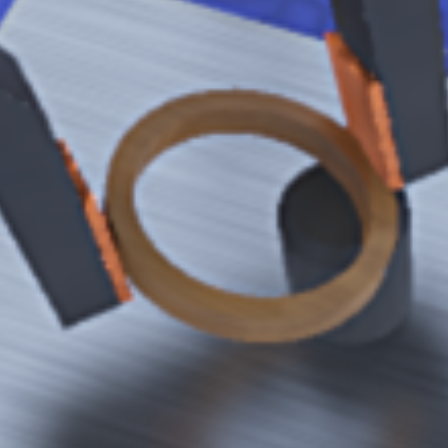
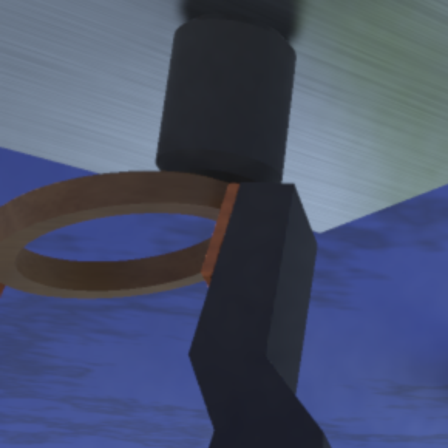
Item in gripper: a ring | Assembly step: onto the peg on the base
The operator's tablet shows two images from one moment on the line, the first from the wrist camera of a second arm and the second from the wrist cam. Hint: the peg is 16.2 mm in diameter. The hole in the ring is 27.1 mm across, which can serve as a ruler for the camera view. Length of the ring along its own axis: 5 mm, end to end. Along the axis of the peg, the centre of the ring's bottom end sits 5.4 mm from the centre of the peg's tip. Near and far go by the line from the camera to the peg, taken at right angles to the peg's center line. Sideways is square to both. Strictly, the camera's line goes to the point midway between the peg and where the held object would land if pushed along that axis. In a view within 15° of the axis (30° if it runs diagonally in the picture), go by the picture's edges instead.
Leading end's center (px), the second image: (126, 223)
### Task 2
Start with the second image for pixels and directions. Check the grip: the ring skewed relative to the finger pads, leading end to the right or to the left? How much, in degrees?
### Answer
Left, 16.3 degrees
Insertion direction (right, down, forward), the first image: [0.00, 0.46, 0.89]
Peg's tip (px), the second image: (218, 185)
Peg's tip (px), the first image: (342, 203)
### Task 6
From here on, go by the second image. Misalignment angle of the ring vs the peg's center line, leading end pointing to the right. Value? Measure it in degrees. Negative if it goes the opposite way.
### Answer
-14.8
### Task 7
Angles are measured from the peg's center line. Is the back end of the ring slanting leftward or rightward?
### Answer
It slants rightward.
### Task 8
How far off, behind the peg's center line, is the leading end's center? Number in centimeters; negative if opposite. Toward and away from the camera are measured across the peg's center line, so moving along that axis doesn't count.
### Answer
0.58
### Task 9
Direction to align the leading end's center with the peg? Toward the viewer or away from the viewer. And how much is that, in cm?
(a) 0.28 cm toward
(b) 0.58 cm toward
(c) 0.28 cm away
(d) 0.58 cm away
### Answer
b
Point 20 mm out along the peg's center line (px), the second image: (199, 328)
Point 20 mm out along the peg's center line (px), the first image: (332, 104)
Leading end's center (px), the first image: (248, 224)
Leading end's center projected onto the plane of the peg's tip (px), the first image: (253, 248)
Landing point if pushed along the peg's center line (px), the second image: (132, 186)
